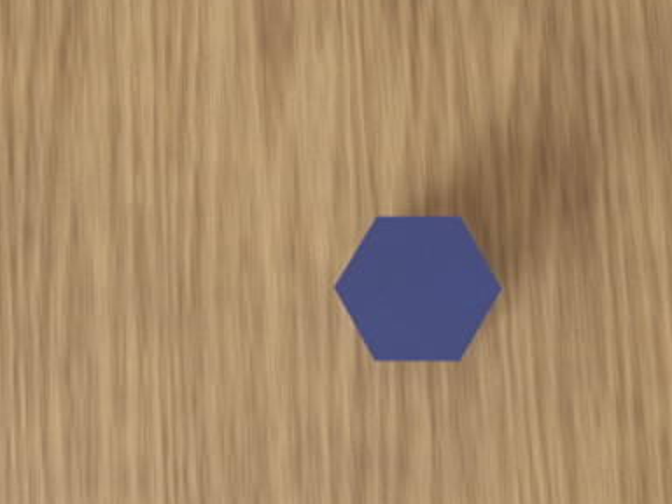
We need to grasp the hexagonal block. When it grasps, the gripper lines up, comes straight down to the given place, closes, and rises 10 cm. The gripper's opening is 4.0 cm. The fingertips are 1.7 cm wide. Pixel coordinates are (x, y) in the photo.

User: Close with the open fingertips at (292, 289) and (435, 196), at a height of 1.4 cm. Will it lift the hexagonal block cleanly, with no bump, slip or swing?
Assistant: No
